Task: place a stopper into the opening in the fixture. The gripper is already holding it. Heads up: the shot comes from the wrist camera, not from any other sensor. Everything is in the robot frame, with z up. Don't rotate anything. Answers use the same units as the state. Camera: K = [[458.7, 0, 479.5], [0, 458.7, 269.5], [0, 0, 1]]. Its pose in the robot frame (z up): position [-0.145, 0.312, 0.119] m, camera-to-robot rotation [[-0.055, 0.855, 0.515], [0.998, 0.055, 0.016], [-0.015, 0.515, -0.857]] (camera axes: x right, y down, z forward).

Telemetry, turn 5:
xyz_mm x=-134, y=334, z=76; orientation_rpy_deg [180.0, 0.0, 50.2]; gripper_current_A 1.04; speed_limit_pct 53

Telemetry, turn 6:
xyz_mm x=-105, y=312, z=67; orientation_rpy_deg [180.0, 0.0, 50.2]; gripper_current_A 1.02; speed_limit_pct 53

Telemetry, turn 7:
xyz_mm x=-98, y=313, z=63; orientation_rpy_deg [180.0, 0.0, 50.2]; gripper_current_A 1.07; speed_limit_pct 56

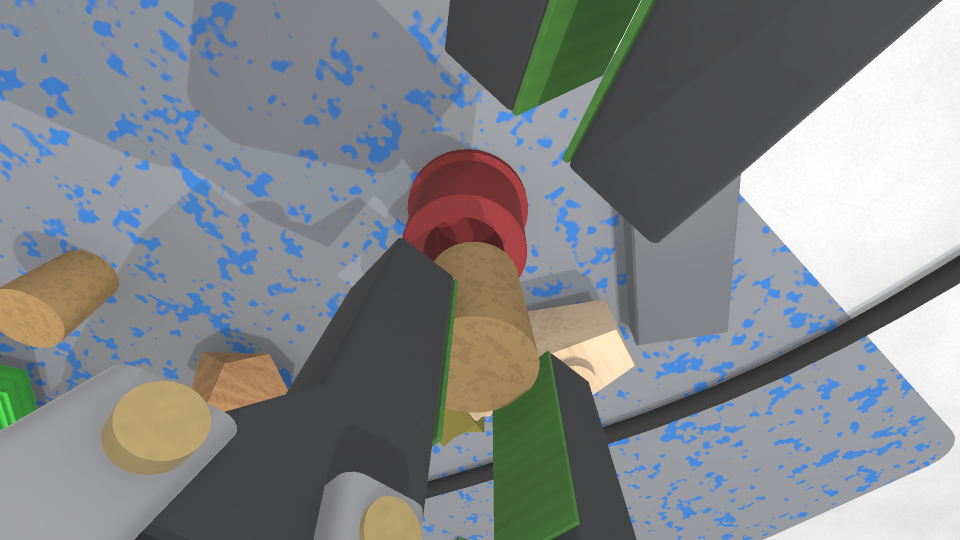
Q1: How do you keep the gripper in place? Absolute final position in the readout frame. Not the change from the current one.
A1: x=-98, y=313, z=63
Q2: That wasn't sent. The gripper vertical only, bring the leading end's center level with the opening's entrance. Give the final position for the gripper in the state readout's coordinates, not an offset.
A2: x=-98, y=313, z=45
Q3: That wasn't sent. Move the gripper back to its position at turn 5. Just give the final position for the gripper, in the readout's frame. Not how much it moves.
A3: x=-134, y=334, z=76
